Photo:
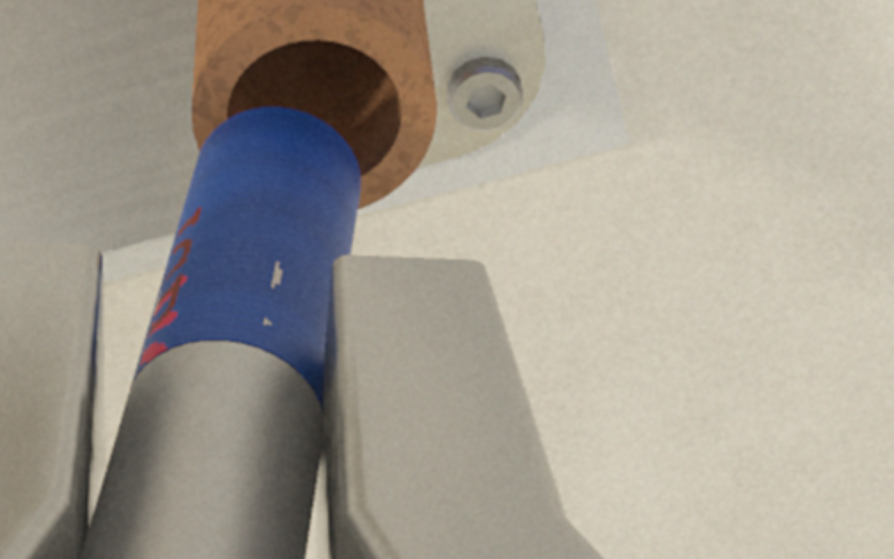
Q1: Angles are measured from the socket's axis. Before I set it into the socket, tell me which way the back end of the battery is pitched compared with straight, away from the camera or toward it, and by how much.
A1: Toward the camera by 4°
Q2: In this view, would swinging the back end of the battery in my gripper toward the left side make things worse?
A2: Yes
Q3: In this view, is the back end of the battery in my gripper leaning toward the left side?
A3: Yes
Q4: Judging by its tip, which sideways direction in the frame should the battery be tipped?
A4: Left
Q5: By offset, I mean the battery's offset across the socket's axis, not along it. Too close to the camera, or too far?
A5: Too far.
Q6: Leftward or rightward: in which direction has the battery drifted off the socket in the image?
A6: Leftward
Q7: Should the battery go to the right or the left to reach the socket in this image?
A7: The right
